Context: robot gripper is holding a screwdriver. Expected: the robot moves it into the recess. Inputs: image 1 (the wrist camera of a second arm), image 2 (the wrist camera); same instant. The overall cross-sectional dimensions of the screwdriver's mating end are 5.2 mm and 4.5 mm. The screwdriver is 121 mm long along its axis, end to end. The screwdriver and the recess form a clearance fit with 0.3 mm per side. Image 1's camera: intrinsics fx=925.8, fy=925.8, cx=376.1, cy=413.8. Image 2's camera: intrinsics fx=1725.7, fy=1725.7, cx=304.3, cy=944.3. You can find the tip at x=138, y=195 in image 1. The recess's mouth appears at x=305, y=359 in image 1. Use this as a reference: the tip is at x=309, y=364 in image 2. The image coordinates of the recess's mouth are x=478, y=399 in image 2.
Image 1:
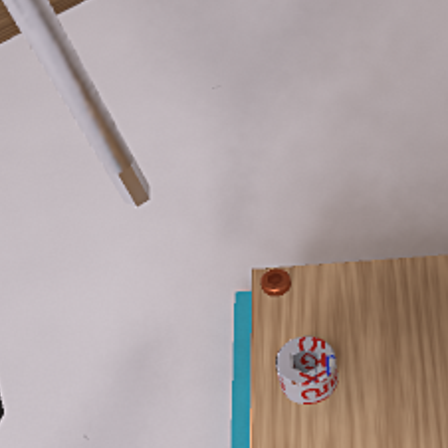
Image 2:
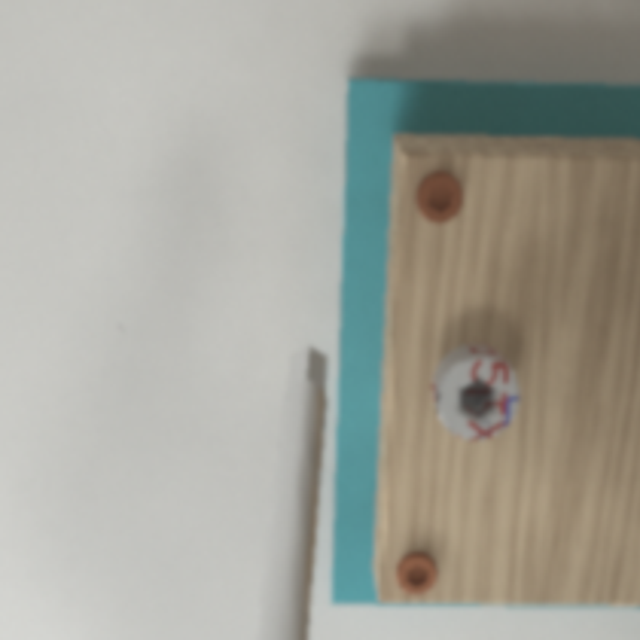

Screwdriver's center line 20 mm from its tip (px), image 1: x=94, y=120
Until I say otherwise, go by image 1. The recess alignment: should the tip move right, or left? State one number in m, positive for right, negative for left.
0.0216
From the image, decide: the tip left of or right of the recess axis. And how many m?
0.0216 m left
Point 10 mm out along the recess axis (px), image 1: x=299, y=329
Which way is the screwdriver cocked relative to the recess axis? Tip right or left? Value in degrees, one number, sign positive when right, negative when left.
6
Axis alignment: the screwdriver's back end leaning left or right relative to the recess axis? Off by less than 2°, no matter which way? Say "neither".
Left
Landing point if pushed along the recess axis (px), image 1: x=181, y=315
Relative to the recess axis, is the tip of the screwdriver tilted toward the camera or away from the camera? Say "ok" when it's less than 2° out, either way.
Away
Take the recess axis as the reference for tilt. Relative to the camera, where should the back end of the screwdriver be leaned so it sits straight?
Away from the camera
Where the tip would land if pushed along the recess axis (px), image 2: x=302, y=299
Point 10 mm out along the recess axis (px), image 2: x=486, y=420
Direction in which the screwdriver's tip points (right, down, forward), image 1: [0.10, 0.36, 0.93]
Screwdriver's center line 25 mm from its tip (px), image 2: x=299, y=463
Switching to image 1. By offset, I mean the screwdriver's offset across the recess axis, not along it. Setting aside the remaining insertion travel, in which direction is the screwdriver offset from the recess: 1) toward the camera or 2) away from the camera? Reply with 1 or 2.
2
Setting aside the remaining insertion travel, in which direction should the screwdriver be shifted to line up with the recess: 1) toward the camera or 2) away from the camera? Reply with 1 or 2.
1
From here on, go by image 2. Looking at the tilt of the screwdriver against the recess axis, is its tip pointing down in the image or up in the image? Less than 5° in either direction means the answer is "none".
Up
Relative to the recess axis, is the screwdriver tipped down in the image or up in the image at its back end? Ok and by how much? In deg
10° down
